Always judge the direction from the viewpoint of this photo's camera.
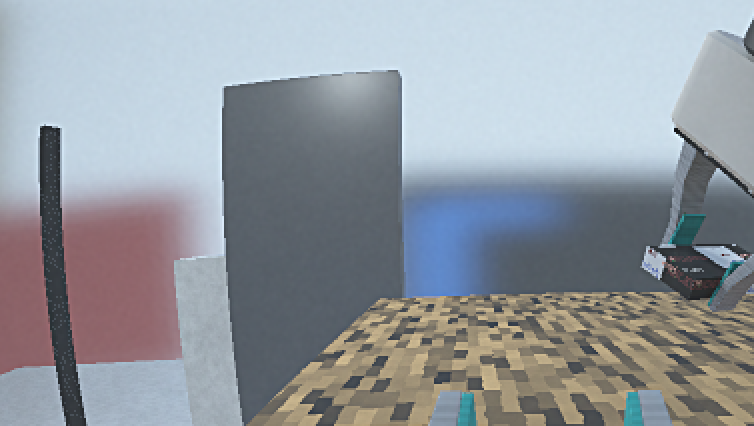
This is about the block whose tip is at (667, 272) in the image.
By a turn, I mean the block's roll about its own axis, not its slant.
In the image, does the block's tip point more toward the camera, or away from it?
Toward
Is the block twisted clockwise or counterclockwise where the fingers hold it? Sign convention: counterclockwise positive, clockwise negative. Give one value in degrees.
12.1
